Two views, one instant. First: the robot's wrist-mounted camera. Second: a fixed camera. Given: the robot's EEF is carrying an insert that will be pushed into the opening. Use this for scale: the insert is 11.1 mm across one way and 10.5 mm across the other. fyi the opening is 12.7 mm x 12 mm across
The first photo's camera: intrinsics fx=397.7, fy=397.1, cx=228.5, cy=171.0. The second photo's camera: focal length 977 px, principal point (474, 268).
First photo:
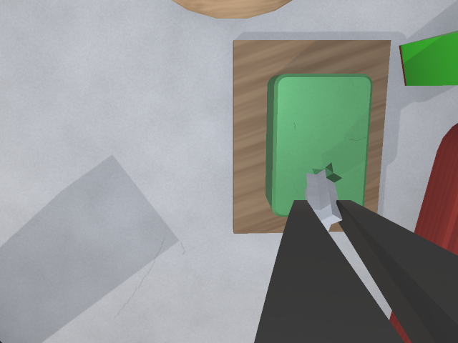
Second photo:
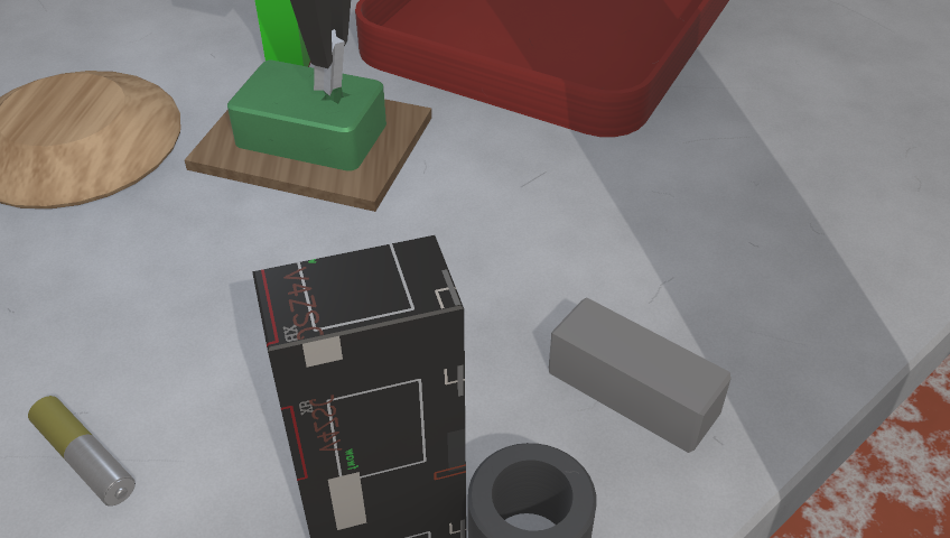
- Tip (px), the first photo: (318, 182)
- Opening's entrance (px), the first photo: (325, 178)
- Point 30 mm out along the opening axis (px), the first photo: (352, 199)
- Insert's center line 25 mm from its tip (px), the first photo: (323, 217)
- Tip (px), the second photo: (326, 84)
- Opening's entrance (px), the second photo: (334, 94)
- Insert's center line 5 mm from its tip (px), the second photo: (327, 76)
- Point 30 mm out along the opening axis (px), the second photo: (326, 29)
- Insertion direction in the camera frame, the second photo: [0.00, 0.71, 0.70]
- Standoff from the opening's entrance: 0.008 m
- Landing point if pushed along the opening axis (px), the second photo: (328, 101)
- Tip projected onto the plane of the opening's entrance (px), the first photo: (313, 177)
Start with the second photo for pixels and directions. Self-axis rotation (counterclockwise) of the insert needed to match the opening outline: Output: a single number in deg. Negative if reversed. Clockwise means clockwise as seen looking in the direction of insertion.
0.1
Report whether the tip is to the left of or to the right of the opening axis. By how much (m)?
Left, 0.003 m
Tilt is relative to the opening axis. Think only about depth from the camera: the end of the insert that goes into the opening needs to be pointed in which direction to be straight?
Toward the camera
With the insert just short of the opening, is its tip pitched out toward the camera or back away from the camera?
Back away from the camera
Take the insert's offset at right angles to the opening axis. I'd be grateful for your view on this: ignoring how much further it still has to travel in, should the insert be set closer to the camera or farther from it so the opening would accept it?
farther
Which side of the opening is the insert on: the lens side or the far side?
the lens side
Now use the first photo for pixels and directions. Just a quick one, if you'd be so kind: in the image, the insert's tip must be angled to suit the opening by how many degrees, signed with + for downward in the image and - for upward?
+13.1°
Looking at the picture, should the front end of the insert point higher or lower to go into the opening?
lower
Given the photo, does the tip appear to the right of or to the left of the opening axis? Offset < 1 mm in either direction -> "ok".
Left
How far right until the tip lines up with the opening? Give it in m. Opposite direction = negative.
0.005
